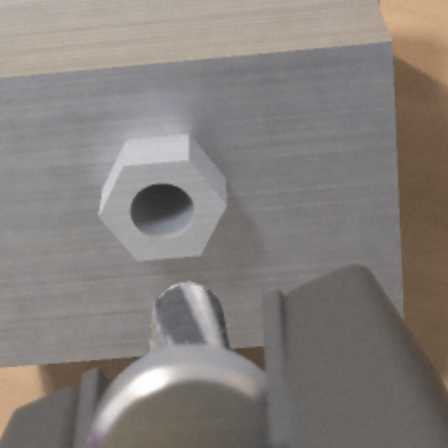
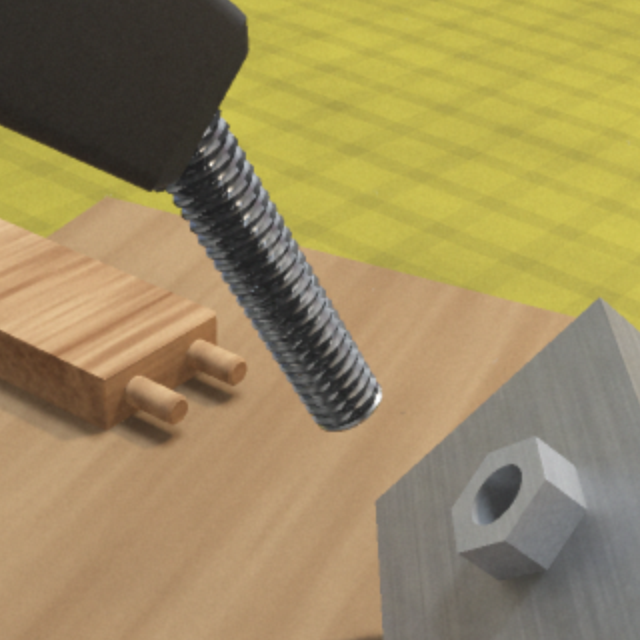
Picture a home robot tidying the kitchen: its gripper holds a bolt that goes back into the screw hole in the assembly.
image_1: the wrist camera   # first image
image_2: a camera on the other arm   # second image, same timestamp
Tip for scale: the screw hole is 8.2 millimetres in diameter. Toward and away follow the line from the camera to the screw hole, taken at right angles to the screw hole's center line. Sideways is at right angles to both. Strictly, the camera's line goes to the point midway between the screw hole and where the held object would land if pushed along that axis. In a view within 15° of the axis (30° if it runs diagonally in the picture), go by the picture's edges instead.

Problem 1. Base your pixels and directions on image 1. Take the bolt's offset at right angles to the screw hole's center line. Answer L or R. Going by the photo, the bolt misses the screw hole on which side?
R

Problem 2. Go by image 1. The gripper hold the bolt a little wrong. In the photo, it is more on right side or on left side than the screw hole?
Right side

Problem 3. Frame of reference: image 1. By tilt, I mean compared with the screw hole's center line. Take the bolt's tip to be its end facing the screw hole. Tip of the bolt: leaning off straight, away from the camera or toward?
Away

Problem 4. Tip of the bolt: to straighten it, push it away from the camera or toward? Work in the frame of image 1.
Toward

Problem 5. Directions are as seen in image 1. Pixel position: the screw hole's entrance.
[162, 211]

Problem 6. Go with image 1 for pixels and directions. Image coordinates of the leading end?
[187, 316]

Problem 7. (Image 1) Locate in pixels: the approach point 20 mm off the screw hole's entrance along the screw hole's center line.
[157, 306]

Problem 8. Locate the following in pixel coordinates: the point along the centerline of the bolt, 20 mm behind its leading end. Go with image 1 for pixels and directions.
[189, 364]

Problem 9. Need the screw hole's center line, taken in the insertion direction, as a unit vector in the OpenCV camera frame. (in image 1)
[0.00, -0.40, 0.91]

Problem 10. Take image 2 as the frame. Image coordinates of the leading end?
[349, 407]

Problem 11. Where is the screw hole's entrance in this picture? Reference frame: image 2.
[496, 494]

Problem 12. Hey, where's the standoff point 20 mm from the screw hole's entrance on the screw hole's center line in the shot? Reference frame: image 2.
[366, 401]

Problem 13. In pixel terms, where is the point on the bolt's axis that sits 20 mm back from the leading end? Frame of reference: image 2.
[256, 255]

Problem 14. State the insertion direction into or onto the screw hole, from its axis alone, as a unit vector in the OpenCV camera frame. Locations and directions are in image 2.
[0.74, 0.49, 0.47]

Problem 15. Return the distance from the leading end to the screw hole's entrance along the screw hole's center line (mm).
22.4 mm

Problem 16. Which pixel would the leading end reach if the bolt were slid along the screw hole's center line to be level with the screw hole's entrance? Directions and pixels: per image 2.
[499, 513]

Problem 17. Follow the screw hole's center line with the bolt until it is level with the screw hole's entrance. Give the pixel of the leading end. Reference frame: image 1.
[189, 209]

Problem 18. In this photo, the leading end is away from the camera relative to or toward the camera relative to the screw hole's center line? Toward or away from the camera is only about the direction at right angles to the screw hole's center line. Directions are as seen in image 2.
Toward

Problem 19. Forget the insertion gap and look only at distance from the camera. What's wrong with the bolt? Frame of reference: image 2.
Too close to the camera.
